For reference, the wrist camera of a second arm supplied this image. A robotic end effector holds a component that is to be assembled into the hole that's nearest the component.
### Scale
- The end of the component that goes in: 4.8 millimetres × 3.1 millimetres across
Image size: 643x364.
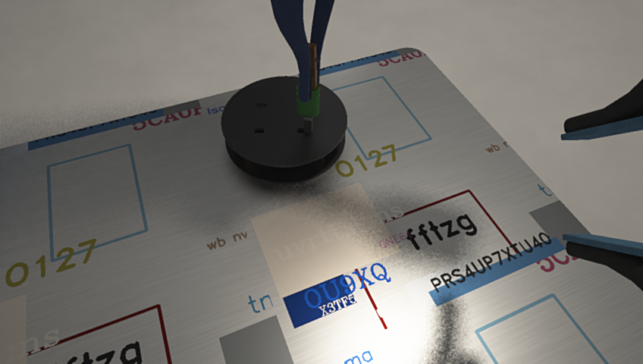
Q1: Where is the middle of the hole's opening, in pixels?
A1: [302, 130]

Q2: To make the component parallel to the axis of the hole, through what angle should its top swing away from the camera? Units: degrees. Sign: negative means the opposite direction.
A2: -1.5

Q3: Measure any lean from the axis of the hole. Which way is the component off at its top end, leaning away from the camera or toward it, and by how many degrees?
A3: Away from the camera, 1.5°

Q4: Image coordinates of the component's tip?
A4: [308, 131]

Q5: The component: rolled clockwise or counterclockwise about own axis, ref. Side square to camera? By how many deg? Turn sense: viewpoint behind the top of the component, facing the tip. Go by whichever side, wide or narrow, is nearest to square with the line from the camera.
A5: Can't tell exactly from this view: somewhere between 21.0° clockwise and 19.0° counterclockwise. A closer look or another angle would help.

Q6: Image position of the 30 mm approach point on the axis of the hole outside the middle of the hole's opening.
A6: [301, 90]

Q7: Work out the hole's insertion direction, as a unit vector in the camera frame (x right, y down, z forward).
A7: [-0.03, 0.59, 0.80]

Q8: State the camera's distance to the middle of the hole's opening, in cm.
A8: 24.0 cm

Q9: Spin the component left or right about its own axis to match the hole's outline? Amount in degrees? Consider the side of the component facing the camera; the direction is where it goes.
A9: Unclear from this view: somewhere between 8.0° left and 32.0° right. I'd look again from closer, or from another side.

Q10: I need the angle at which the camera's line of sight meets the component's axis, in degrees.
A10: 45.1°

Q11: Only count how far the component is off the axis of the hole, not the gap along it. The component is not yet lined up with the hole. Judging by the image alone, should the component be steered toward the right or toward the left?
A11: Toward the left

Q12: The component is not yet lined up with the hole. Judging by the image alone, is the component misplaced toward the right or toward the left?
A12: Toward the right

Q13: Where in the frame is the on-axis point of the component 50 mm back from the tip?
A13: [308, 57]

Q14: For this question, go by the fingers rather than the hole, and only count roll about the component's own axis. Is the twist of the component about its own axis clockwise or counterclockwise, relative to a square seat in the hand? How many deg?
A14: Unclear from this view: probably between 11.0° clockwise and 28.0° counterclockwise. A closer look or another angle would help.

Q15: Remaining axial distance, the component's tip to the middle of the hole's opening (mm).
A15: 0.2 mm

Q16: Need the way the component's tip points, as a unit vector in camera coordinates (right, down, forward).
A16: [-0.03, 0.62, 0.79]

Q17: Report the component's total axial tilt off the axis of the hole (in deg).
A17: 1.5°
